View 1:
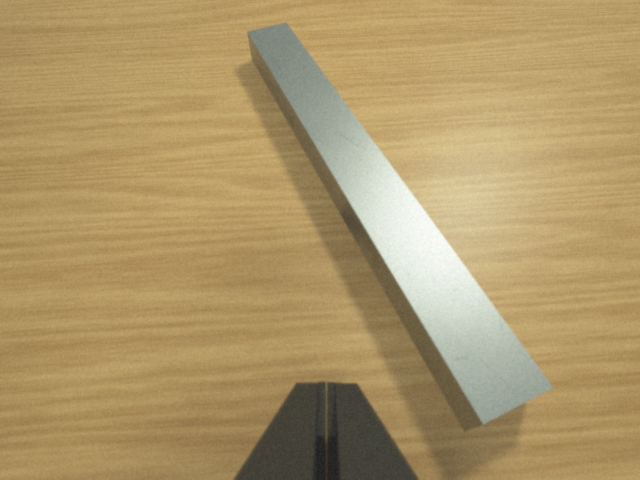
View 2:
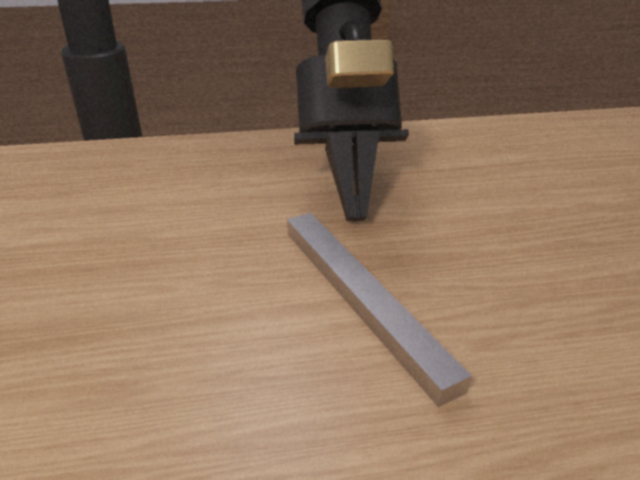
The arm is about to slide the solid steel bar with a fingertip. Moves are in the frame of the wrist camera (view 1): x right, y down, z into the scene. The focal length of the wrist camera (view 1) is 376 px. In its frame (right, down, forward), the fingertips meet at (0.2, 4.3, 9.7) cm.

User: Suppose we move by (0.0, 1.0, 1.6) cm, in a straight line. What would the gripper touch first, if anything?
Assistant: The table

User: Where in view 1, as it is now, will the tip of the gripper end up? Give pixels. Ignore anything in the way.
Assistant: (326, 417)

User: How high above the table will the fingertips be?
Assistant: -1.0 cm

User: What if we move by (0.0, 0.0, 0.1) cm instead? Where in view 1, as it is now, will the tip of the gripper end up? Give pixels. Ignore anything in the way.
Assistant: (326, 404)
